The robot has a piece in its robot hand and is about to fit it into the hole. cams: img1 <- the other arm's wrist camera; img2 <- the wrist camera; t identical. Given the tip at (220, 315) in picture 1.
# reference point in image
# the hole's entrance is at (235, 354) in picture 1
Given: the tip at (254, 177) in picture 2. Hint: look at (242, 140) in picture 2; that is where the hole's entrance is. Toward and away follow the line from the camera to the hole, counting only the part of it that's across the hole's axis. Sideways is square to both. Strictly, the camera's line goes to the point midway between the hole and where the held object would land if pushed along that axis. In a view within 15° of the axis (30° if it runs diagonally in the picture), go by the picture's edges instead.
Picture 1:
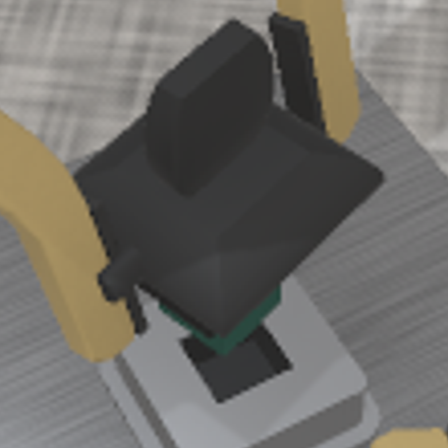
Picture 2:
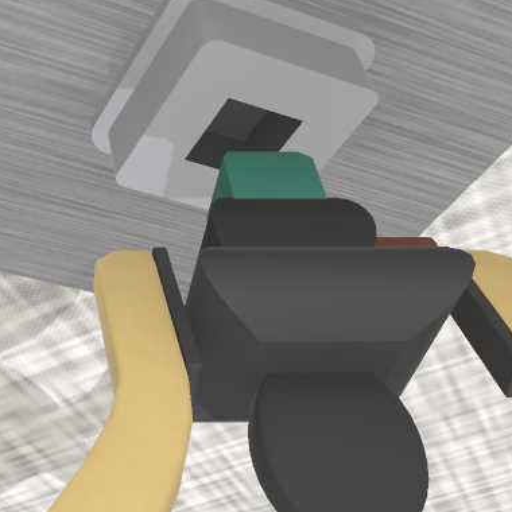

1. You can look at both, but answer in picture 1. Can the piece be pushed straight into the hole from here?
Not yet. Turn the piece 20.3° clockwise, as seen from its rear end. Shift the piece 1.4 mm right. Then guide it straight in.
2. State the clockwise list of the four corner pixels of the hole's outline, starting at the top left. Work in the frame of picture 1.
(177, 340), (251, 305), (294, 367), (218, 404)
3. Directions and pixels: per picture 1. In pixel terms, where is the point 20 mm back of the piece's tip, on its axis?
(214, 198)
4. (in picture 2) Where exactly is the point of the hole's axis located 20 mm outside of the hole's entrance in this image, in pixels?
(286, 275)
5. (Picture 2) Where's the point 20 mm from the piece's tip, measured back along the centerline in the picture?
(299, 329)
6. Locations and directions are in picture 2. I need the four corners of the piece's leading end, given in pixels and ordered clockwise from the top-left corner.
(226, 151), (297, 151), (280, 201), (213, 201)
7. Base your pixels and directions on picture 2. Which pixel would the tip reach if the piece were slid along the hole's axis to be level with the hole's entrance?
(239, 132)
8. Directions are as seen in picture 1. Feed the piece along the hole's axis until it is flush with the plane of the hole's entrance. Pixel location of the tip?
(223, 351)
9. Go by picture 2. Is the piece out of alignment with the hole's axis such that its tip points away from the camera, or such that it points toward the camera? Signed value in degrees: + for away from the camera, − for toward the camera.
-0.8
